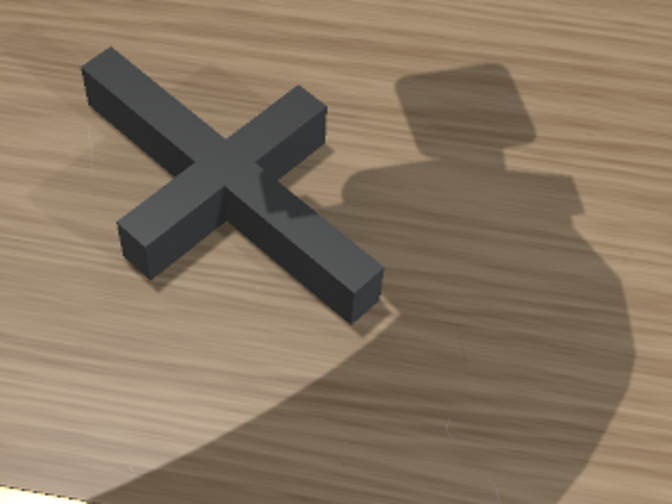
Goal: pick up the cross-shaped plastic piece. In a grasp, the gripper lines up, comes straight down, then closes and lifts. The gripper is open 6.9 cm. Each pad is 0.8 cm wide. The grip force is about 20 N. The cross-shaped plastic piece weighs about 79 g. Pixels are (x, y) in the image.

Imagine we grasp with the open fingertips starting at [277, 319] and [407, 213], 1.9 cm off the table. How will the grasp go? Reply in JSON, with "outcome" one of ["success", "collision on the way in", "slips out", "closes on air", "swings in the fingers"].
{"outcome": "success"}
